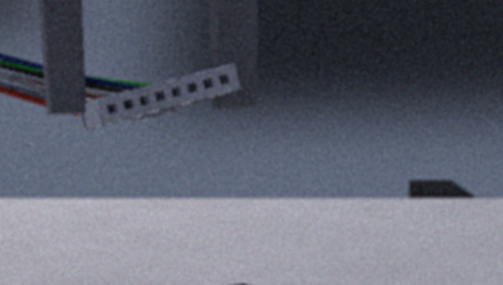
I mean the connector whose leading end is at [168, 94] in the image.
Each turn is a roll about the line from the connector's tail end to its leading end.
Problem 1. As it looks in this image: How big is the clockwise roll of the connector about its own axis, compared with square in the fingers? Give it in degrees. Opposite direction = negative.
-12.4
